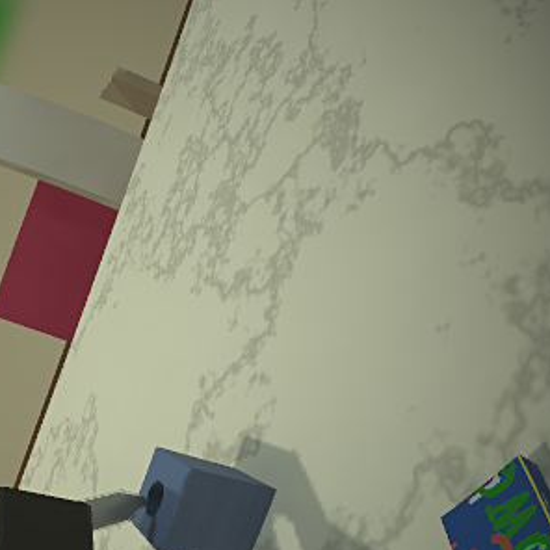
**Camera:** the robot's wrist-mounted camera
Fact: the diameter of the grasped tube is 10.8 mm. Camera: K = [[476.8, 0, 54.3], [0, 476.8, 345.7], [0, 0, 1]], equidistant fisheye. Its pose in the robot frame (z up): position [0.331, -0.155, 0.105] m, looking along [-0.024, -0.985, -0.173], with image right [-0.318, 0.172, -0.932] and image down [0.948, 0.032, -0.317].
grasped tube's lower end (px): (145, 499)
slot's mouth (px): (153, 497)
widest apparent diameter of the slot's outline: 36 px
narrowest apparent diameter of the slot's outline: 16 px
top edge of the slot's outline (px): (158, 480)
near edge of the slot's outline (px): (161, 499)
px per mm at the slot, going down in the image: 3.1
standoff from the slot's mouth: 2 mm
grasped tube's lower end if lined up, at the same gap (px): (148, 496)
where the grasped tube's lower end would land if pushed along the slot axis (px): (151, 500)
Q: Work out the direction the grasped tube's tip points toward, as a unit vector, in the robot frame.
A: [-0.31, -0.38, -0.87]
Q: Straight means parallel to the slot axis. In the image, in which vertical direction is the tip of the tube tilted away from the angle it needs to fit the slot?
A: Up
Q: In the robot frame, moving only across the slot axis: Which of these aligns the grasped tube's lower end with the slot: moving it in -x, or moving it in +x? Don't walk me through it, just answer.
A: -x
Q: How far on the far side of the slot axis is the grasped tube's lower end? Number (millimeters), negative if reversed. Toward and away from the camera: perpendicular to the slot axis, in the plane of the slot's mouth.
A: 1
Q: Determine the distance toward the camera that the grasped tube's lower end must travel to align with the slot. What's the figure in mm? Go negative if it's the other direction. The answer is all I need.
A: 1
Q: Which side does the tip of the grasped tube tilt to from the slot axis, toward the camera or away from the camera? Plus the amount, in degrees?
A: away, 18.5°
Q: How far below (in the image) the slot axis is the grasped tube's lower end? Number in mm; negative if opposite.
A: 1
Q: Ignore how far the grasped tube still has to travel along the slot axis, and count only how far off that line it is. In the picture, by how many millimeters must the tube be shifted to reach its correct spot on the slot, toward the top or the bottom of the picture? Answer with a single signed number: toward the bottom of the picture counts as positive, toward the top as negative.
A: -1 mm
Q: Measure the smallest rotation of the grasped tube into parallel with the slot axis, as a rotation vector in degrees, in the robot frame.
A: [22, -18, 0]
